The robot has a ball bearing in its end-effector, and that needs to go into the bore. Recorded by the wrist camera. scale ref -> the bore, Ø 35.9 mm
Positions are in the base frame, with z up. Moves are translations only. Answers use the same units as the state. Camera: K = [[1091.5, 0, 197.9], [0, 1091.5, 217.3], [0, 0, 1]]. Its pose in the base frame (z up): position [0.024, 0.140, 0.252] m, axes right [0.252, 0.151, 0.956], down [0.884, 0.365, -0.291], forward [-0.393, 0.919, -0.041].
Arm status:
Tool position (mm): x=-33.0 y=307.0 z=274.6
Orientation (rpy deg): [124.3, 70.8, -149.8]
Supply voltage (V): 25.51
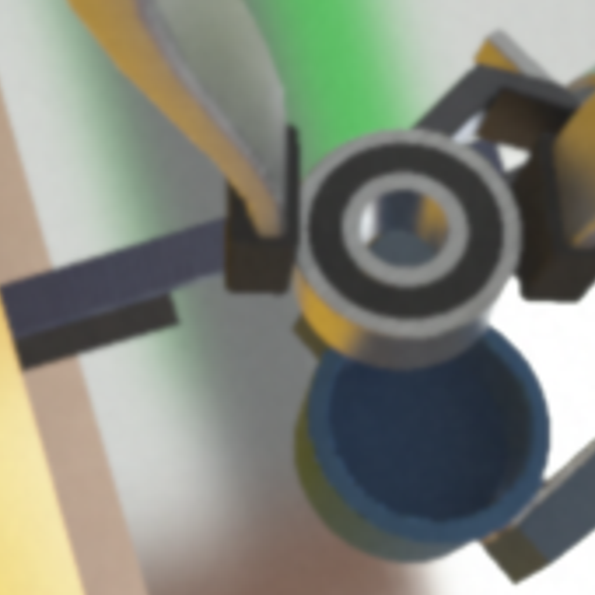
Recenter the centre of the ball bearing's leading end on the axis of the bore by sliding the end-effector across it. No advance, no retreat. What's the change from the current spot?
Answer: x=22.0 y=0.4 z=2.5
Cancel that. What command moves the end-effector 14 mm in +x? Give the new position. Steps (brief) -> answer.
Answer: Now at x=-33.0 y=307.0 z=274.6
Move by x=14.0 y=0.0 z=0.0
x: -33.0 + 14.0 = -19.0
y: 307.0 + 0.0 = 307.0
z: 274.6 + 0.0 = 274.6
=> x=-19.0 y=307.0 z=274.6
